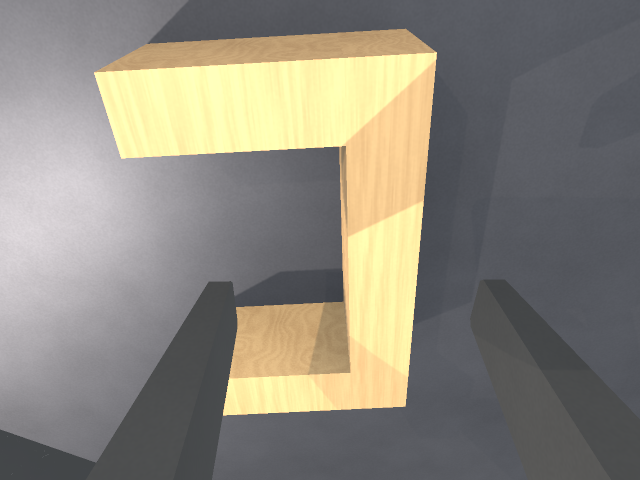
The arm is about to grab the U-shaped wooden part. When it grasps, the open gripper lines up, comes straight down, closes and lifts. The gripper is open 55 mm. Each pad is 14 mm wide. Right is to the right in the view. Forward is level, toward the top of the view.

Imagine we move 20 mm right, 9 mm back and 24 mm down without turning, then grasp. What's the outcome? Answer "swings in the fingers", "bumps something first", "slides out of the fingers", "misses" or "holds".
holds

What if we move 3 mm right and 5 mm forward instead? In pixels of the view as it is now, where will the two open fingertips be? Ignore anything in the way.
(246, 285) and (492, 283)
